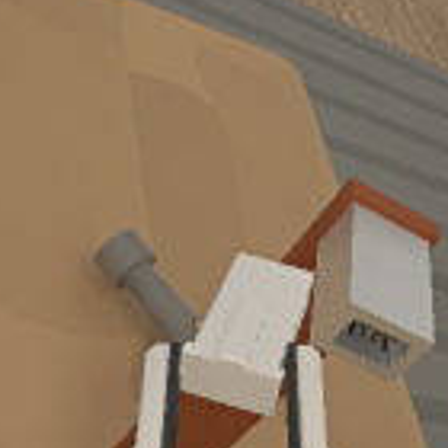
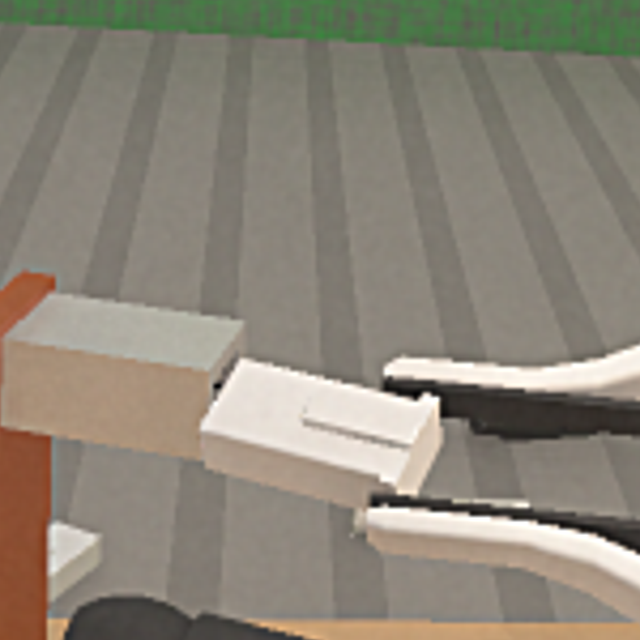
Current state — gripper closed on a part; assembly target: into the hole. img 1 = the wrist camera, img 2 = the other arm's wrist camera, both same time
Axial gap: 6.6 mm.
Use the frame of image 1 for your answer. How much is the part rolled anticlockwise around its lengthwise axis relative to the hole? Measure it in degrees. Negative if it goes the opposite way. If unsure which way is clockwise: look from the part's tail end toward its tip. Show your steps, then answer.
Across its tip, its midline runs from (235, 268) to (310, 289)
Matched to the hole, that would run from (240, 257) to (305, 300)
So it's rolled about 23° anticlockwise
Answer: 23
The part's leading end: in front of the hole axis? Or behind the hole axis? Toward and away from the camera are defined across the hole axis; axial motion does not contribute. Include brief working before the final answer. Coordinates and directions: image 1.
Image 1: tip at (272, 279), hole at (371, 344)
Image 2: tip at (222, 412), hole at (226, 389)
Let g be the gap along the axis, d the offset away from image 1's camera, and s the offset to the right in image 1
s ≈ -17.9 mm
In image 1 it looks -10.6 mm out along the axis: 0.72 g + 0.69 d + 0.05 s = -10.6
In image 2 it looks 0.1 mm out along the axis: 0.97 g + 0.19 d + 0.13 s = 0.1
Solving: g = 6.6 mm, d = -21.0 mm
Answer: In front
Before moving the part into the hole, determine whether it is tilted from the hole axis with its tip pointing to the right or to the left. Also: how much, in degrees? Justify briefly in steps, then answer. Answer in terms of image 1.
Tip at (272, 279)
20 mm back along its center line: (239, 357)
If it were straight, that would be at (259, 368)
The difference has a component of 20.7 px to the left
At about 6.8 px/mm, that's 20.7 / 6.8 = 3.0 mm
Its tail end leans asin(3.0 / 20) = 9° that way, so its tip points to the right
Answer: 9 degrees right
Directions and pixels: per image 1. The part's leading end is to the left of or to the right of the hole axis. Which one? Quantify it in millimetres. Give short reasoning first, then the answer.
Tip at (272, 279), hole at (371, 344)
Gap along the axis ≈ 6.6 mm
Pushed straight in, it lands at (276, 253)
Its miss has a component of 101.8 px to the left
Scale that way ≈ 5.67 px/mm
Offset = 101.8 / 5.67 = 18.0 mm
Answer: 18.0 mm left
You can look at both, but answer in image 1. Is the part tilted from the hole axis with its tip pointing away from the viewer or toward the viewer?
Away
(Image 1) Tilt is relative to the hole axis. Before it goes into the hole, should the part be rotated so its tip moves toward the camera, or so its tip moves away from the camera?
It should be rotated so its tip moves toward the camera.
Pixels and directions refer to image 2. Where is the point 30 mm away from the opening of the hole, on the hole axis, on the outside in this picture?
(438, 423)
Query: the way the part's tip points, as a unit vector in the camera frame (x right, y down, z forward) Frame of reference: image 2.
[-0.91, -0.17, 0.38]
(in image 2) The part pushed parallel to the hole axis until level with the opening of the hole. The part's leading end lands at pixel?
(172, 404)
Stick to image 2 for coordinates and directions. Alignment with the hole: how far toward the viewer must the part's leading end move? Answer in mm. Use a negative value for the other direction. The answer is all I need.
-27.3
